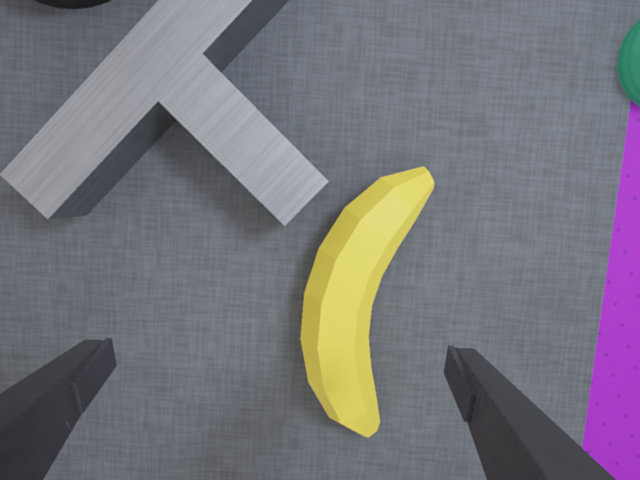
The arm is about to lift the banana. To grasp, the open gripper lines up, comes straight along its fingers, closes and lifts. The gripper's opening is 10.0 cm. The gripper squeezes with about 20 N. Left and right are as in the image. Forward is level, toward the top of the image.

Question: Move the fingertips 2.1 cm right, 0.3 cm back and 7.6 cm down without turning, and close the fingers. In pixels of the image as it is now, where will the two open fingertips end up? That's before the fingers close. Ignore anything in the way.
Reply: [234, 297] and [440, 302]

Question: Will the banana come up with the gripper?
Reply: Yes.

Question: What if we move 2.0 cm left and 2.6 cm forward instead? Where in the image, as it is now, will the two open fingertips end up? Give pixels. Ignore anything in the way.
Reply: [42, 266] and [380, 274]

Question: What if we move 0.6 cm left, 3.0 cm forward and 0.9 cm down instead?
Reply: [106, 250] and [421, 257]

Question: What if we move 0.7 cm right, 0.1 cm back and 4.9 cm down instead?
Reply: [189, 310] and [427, 316]
